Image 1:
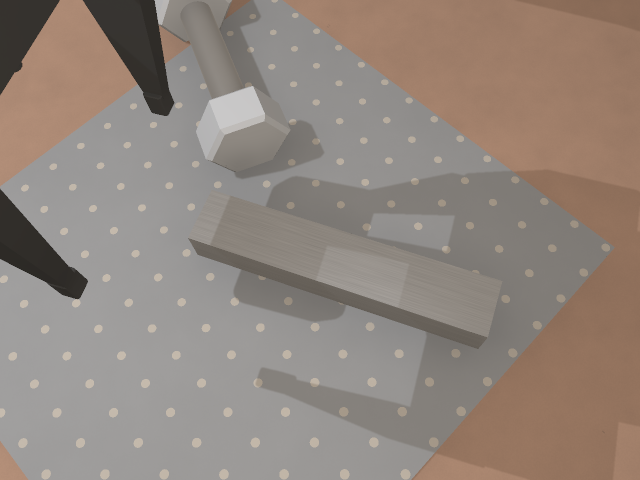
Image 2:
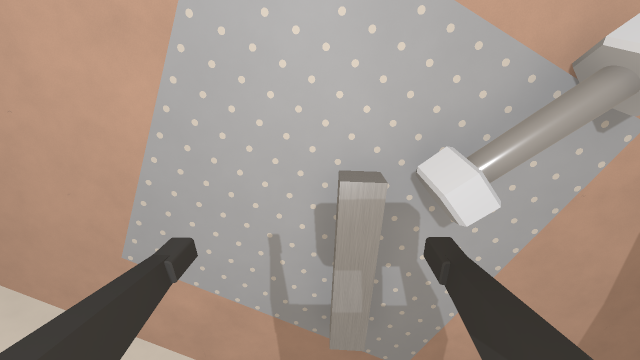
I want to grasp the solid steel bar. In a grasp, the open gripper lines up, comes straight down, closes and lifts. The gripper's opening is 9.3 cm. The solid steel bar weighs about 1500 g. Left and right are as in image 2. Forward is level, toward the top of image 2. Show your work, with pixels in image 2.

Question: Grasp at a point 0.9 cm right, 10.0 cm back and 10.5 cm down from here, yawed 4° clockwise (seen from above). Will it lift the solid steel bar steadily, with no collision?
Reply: Open fingertips: [281, 263] and [375, 268]
Their height above the table: 1.1 cm
Way in: clear.
The fingers overlap it by 1.7 cm from their tips.
Width at the pads: 3.6 cm
Once gripped, the pads press on it head-on.
Weight: about 1500 g
Center of mass: [352, 269], 0.0 cm horizontally from the middle of where it's gripped
The pads can hold that.
Answer: Yes.
